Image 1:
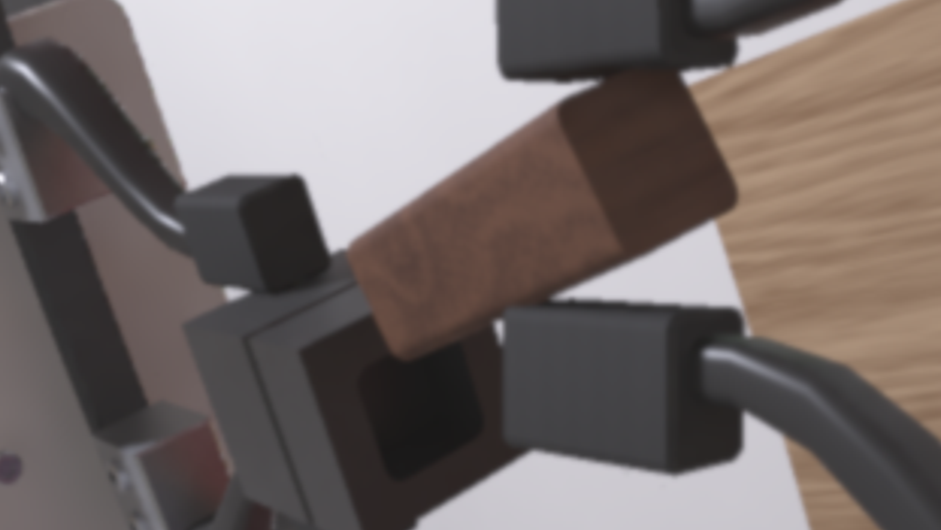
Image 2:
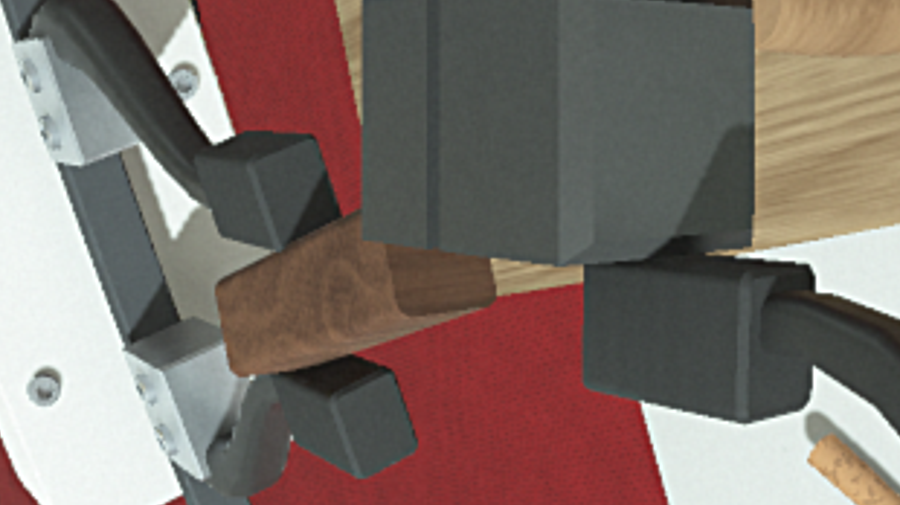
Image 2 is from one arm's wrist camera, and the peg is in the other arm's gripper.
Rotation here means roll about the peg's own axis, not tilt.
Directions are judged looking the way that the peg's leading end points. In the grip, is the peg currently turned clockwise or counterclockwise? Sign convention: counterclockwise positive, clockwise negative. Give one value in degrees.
19.5
